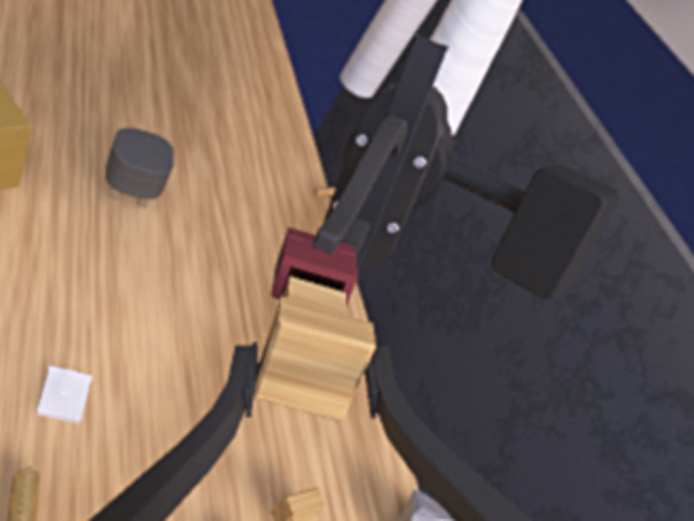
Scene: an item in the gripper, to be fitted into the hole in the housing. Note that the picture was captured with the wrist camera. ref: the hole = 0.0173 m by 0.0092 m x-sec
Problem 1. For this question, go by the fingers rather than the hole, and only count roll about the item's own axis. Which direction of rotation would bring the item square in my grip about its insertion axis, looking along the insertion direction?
Counterclockwise
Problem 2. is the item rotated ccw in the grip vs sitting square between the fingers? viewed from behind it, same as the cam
no
